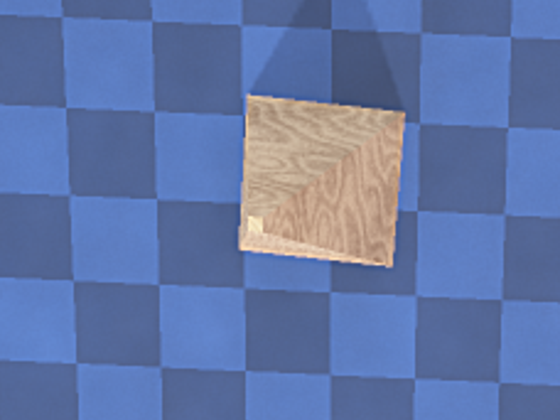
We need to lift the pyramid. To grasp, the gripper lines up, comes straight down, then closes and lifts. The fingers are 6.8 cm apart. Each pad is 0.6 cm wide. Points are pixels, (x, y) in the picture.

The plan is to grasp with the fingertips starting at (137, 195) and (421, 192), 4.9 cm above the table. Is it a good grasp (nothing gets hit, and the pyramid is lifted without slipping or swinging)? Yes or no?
Yes
